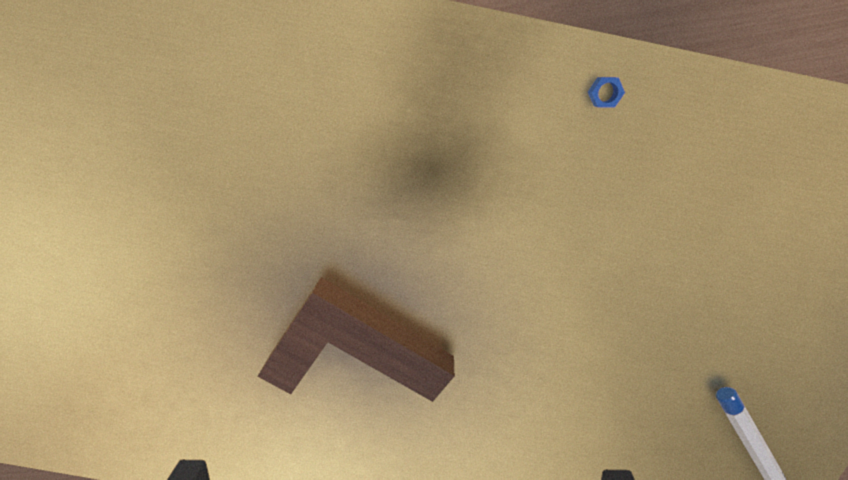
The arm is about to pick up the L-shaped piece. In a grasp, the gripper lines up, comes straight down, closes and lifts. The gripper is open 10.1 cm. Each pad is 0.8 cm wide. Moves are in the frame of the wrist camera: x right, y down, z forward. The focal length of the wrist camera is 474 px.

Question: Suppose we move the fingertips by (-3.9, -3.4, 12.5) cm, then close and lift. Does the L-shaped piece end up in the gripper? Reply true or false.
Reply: false

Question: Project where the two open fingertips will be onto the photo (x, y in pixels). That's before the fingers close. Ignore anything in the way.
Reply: (243, 293) and (435, 295)

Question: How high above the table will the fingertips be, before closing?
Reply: 1.1 cm

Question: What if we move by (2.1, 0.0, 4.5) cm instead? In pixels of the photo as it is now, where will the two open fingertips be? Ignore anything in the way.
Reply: (324, 412) and (611, 418)

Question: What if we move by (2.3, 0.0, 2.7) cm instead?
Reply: (320, 433) and (640, 439)
